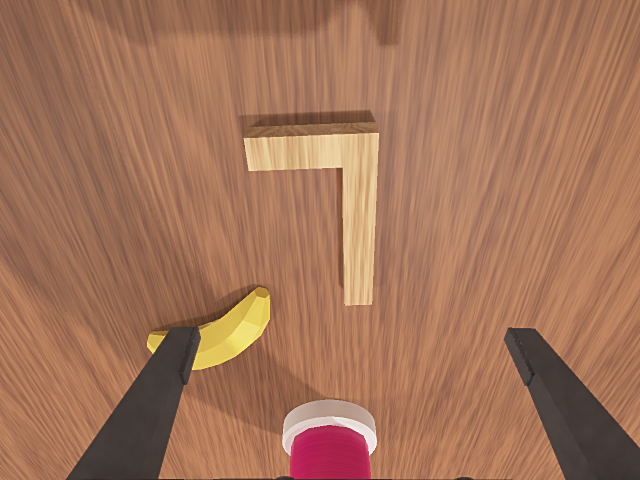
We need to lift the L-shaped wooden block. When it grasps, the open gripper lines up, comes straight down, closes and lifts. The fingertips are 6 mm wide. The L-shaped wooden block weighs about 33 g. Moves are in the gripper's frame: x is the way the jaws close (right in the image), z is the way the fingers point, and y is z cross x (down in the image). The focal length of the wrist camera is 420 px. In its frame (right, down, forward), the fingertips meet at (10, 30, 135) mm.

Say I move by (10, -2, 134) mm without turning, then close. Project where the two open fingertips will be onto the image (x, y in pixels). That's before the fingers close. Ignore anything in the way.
(270, 152) and (440, 153)

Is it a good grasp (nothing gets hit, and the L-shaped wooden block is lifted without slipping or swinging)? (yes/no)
no

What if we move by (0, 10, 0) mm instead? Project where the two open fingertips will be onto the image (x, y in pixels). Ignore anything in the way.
(205, 352) and (497, 353)

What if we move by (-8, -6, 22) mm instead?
(190, 274) and (466, 275)
